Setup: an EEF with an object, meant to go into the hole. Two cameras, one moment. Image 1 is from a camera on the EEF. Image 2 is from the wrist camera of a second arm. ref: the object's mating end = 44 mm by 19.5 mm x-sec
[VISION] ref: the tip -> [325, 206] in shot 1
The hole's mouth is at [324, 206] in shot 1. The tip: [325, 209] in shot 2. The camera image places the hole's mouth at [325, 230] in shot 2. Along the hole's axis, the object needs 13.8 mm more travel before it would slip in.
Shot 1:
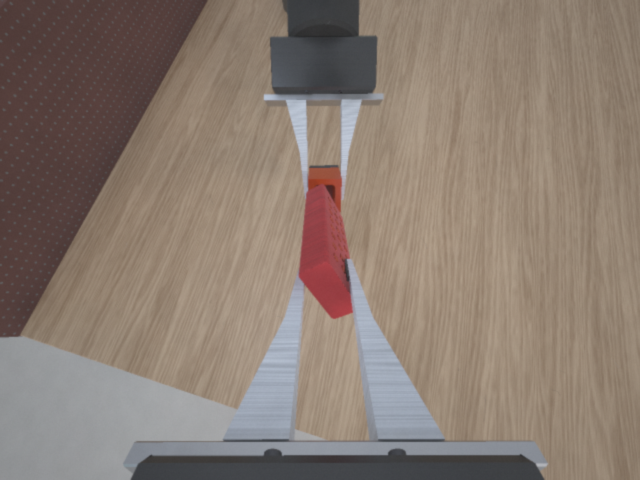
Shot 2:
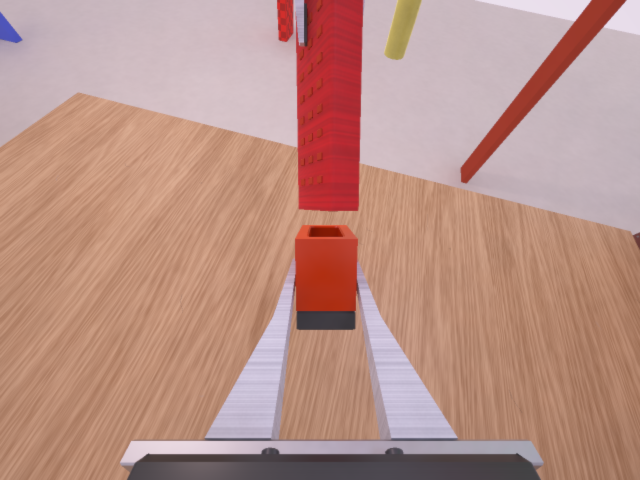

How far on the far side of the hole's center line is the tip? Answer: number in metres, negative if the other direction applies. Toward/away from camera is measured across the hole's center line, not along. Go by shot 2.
-0.006
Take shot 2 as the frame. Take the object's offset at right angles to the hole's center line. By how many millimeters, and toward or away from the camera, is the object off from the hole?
6 mm toward the camera.
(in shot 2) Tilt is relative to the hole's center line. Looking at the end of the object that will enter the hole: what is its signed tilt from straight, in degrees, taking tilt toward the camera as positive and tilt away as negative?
2°
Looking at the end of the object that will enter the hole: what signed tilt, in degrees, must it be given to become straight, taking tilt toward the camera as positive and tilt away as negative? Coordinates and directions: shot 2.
-2°
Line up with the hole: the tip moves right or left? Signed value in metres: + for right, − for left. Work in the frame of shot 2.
0.000
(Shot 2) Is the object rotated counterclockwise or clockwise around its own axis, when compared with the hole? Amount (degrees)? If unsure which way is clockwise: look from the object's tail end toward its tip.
28° counterclockwise
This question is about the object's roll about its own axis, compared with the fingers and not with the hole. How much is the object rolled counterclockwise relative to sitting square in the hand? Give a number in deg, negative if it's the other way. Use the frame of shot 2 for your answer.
28
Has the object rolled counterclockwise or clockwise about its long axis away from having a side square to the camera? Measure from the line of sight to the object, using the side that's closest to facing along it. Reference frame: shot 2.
counterclockwise
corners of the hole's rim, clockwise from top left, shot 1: [314, 185], [335, 185], [334, 225], [315, 225]
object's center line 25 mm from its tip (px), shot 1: [325, 218]
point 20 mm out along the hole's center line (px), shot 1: [325, 214]
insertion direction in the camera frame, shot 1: [-0.01, -0.52, 0.85]
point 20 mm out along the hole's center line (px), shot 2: [325, 199]
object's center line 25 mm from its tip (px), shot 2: [325, 167]
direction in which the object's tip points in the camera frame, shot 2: [0.00, 0.99, 0.15]
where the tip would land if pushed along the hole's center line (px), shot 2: [325, 232]
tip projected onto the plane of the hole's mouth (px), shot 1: [324, 201]
